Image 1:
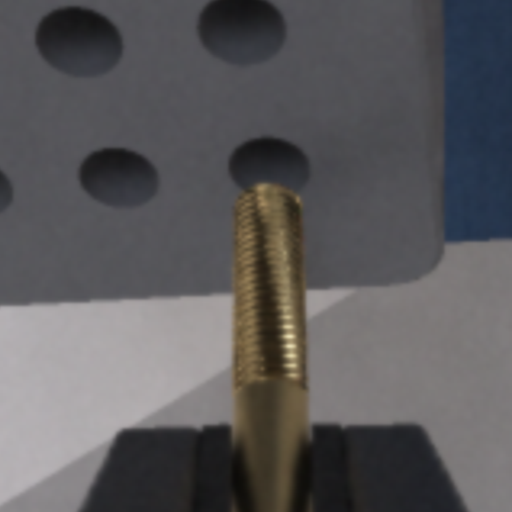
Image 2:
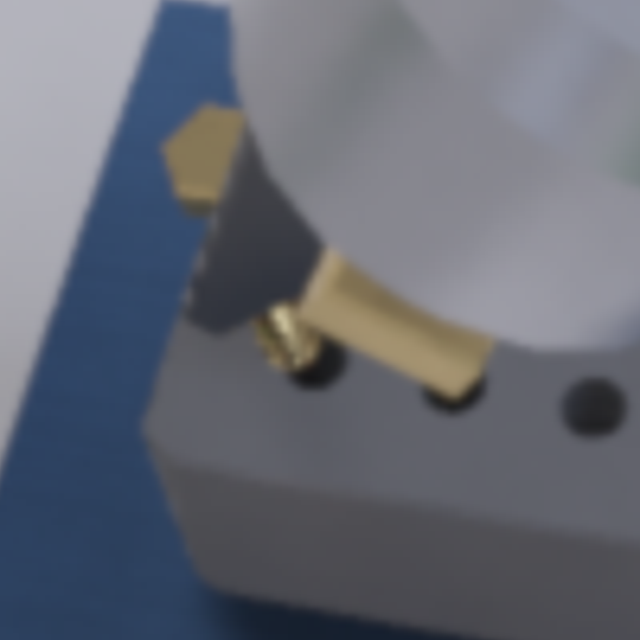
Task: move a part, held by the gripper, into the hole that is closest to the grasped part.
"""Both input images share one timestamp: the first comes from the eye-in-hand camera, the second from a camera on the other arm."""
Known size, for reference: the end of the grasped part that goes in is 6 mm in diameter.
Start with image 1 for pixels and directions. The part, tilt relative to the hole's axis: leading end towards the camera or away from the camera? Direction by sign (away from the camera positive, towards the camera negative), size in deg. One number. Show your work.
Leading end at x=268, y=206
30 mm back along its center line: x=271, y=491
If it were straight, that would be at x=239, y=491
The difference has a component of 1.7 px towards the camera
At about 8.09 px/mm, that's 1.7 / 8.09 = 0.2 mm
Its rear end leans asin(0.2 / 30) = 0° that way
=> 0
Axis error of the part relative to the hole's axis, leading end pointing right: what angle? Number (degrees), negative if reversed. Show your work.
Leading end at x=268, y=206
30 mm back along its center line: x=271, y=491
If it were straight, that would be at x=239, y=491
The difference has a component of 32.0 px right
At about 13.66 px/mm, that's 32.0 / 13.66 = 2.3 mm
Its rear end leans asin(2.3 / 30) = 4° that way, so its leading end points left
=> -4
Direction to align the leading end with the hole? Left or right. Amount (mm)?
left, 0.2 mm
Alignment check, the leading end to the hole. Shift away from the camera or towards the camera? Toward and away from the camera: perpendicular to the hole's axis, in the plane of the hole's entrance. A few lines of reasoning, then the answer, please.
Image 1: leading end at x=268, y=206, hole at x=269, y=168
Image 2: leading end at x=291, y=343, hole at x=315, y=360
Let g be the gap along the axis, d the offset away from image 1's camera, and s the offset to the right in image 1
s ≈ 0.2 mm
In image 1 it looks 3.2 mm out along the axis: 0.68 g + 0.74 d = 3.2
In image 2 it looks -1.9 mm across the axis (right is positive): -0.76 d - 0.65 s = -1.9
Solving: g = 2.2 mm, d = 2.3 mm
=> towards
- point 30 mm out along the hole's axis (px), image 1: x=241, y=448
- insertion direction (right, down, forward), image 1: [0.07, -0.77, 0.64]
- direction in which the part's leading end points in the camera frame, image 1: [-0.01, -0.77, 0.64]
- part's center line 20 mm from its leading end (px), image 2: x=256, y=254
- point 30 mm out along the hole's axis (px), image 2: x=274, y=204
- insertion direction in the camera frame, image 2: [0.00, 0.48, 0.88]
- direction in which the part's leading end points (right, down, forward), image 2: [0.03, 0.42, 0.91]
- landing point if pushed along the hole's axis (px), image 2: x=294, y=353
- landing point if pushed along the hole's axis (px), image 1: x=269, y=189
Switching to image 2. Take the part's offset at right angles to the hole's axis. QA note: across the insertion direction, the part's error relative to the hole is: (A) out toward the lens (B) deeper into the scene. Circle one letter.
B
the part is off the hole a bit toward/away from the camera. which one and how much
away, 1.4 mm
